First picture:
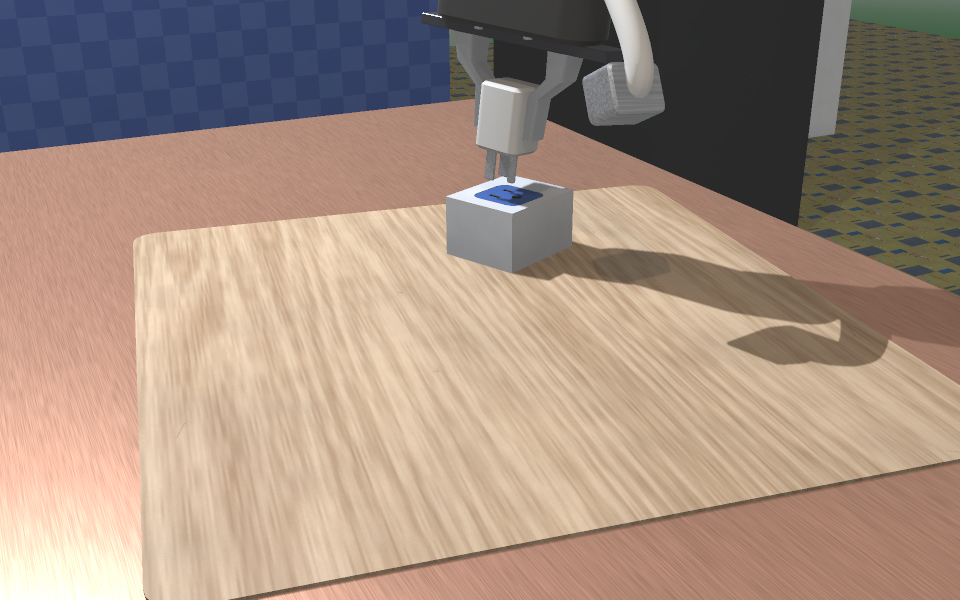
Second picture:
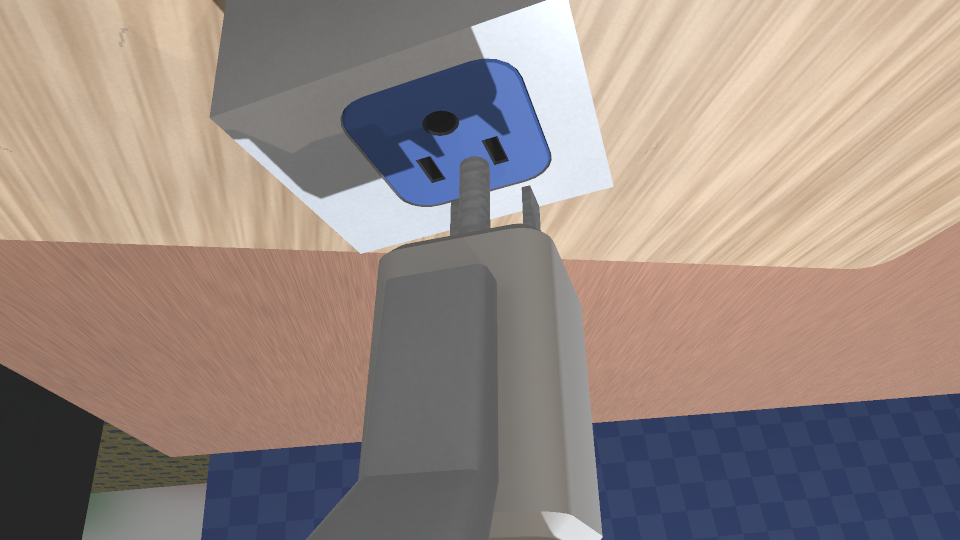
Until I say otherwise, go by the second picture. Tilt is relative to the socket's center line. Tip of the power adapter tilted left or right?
Right

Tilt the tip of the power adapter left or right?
Left

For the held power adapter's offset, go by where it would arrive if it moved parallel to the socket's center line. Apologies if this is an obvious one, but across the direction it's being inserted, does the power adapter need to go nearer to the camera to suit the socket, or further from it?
further

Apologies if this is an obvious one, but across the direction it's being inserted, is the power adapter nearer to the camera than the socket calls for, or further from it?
nearer

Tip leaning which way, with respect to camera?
Away from the camera.

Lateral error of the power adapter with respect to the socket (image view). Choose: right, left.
Right

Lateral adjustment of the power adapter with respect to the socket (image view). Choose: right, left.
Left
